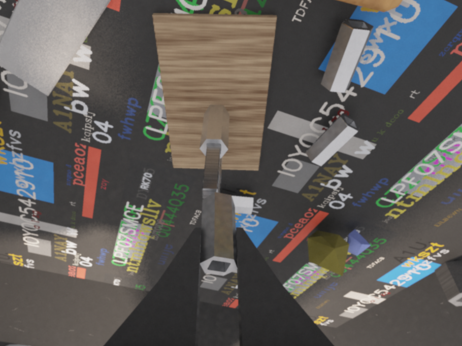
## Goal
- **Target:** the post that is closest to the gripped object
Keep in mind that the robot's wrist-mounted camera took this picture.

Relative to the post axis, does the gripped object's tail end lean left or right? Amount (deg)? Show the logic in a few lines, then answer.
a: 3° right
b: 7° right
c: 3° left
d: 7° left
Leading end at [218, 202]
20 mm back along its center line: [218, 245]
If it were straight, that would be at [216, 244]
The difference has a component of 2.5 px right
At about 2.78 px/mm, that's 2.5 / 2.78 = 0.9 mm
Its tail end leans asin(0.9 / 20) = 3° that way, so its leading end points left
Answer: a

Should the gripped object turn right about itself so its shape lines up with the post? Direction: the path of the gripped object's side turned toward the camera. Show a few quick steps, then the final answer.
Across its leading end, its midline runs from [203, 199] to [233, 205]
Matched to the post, that would run from [203, 202] to [234, 202]
So it's rolled about 17° right
Answer: no

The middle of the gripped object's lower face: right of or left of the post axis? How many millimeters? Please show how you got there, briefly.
Leading end at [218, 202], post at [209, 194]
Gap along the axis ≈ 4.0 mm
Pushed straight on, it lands at [219, 194]
Its miss has a component of 9.4 px right
Scale that way ≈ 2.43 px/mm
Offset = 9.4 / 2.43 = 3.9 mm
Answer: right, 3.9 mm
